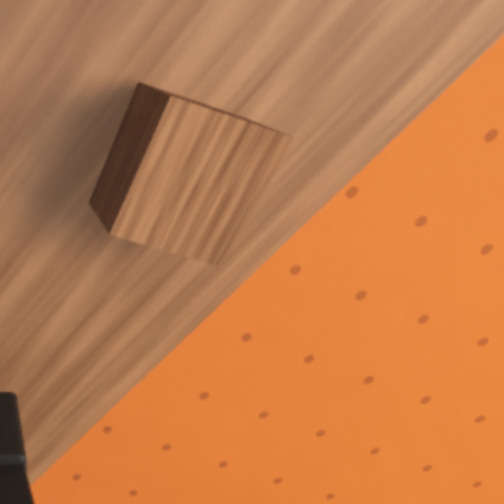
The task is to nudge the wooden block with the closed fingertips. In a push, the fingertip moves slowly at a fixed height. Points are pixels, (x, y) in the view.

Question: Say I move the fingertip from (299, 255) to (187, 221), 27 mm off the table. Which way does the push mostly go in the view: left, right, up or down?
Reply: left

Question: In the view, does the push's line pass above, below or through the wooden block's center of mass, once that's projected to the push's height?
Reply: Below it

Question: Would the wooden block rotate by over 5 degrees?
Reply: Yes
